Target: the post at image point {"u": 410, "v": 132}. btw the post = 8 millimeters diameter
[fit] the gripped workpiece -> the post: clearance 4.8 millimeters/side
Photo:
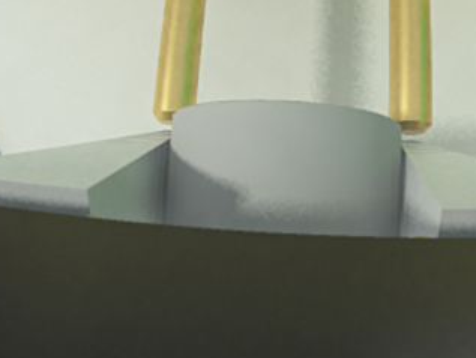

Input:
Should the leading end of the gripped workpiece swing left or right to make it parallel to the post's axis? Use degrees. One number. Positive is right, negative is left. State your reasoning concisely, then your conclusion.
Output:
Leading end at (287, 125)
10 mm back along its center line: (283, 183)
If it were straight, that would be at (283, 183)
The difference has a component of 0.0 px right
At about 5.85 px/mm, that's 0.0 / 5.85 = 0.0 mm
Its back end leans asin(0.0 / 10) = 0° that way
=> 0
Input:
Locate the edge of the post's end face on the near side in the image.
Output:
(411, 130)
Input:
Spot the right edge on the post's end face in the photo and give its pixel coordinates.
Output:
(424, 132)
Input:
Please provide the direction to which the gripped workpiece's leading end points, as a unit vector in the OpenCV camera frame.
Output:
[0.06, -0.96, 0.27]
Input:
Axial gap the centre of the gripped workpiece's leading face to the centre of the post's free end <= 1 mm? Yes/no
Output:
yes
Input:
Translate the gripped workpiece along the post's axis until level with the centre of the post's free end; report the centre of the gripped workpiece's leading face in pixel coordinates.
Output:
(287, 124)
